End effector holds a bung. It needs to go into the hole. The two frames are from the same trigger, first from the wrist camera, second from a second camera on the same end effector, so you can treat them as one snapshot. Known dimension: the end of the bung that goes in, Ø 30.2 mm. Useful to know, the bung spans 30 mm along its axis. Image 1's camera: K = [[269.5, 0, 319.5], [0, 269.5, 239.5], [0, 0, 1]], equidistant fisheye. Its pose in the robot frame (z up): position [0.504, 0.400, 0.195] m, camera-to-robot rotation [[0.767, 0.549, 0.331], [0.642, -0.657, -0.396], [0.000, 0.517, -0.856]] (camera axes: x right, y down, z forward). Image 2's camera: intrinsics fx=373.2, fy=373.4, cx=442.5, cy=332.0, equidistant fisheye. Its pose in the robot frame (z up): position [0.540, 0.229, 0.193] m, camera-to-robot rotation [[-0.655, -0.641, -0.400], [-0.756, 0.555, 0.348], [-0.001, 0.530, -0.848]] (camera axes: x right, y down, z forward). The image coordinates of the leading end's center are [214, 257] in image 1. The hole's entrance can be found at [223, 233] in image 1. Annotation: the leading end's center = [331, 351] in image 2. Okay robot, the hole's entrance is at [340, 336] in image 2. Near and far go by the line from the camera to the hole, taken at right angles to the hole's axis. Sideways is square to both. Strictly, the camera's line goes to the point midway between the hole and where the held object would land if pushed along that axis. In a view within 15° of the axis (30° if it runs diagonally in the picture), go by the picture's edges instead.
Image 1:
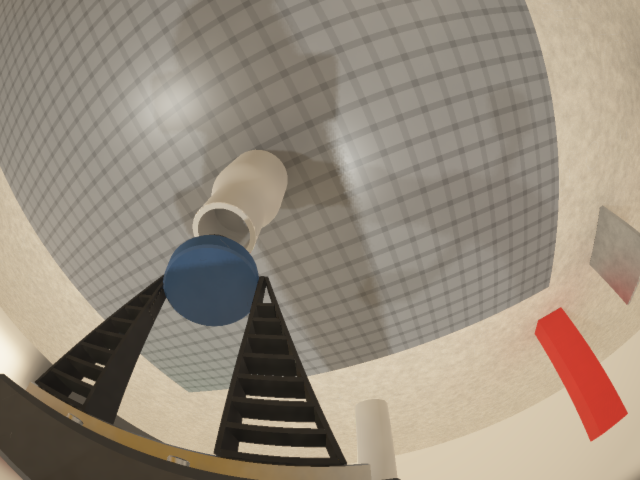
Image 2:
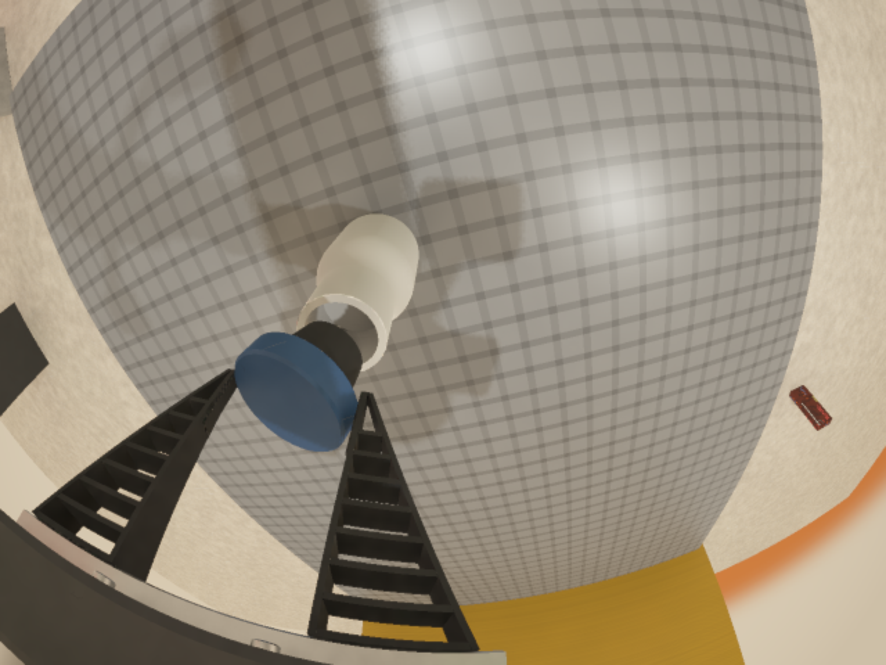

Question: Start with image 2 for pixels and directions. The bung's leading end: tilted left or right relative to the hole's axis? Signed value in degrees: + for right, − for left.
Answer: 14

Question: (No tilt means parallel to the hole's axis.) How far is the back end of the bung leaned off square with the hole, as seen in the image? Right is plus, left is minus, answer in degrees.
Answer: -14°

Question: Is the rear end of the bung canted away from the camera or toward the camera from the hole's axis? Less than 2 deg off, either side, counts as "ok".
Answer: Away

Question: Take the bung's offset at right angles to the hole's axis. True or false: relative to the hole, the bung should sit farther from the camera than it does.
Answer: True

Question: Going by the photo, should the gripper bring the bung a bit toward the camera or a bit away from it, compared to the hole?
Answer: A bit away from the camera, 4 mm.

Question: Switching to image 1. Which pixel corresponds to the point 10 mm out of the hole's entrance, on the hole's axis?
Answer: [217, 243]

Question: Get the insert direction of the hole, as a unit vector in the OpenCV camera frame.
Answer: [0.00, -0.52, 0.86]

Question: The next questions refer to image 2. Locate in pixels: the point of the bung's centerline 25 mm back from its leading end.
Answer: [292, 397]

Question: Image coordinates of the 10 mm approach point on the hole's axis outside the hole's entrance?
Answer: [334, 350]

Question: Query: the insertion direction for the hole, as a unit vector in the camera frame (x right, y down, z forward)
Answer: [0.00, -0.53, 0.85]

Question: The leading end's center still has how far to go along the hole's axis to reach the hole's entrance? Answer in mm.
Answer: 16 mm

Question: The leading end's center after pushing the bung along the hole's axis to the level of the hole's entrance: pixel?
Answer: [341, 327]

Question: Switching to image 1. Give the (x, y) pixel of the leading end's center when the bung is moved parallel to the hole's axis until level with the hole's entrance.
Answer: [224, 240]
